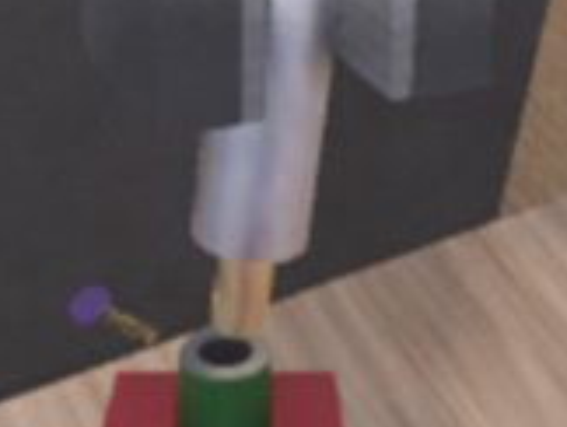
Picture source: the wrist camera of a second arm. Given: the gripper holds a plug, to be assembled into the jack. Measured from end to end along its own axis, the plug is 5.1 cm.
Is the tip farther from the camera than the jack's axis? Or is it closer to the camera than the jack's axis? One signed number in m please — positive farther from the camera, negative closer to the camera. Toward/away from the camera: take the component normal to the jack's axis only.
0.0032
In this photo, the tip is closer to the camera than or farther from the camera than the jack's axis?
Farther
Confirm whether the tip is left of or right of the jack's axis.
Right
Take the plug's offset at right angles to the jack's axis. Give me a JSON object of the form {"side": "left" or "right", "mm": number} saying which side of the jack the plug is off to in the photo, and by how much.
{"side": "right", "mm": 1.2}
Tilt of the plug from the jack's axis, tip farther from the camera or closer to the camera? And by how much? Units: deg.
0.8° closer
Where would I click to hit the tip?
(236, 331)
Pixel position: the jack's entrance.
(225, 352)
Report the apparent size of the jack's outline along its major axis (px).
58
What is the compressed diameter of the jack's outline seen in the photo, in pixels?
32
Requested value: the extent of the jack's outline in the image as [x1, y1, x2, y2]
[196, 336, 254, 368]
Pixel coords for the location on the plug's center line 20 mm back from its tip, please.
(259, 152)
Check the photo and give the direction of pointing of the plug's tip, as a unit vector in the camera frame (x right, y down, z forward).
[-0.13, 0.94, 0.32]
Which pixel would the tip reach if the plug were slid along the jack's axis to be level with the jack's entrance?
(236, 334)
